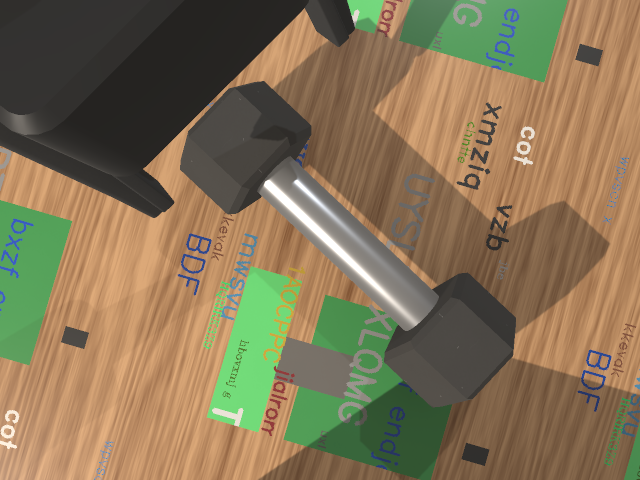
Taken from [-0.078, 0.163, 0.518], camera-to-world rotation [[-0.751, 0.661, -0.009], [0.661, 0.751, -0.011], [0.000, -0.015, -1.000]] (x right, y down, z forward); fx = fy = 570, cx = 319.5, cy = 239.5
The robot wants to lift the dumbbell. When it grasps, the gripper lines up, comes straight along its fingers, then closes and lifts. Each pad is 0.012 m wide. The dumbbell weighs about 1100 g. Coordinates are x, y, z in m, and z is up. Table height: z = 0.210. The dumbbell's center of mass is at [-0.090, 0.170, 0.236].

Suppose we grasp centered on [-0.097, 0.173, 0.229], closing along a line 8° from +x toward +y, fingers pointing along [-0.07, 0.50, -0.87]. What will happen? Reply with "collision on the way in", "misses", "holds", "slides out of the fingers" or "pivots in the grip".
holds
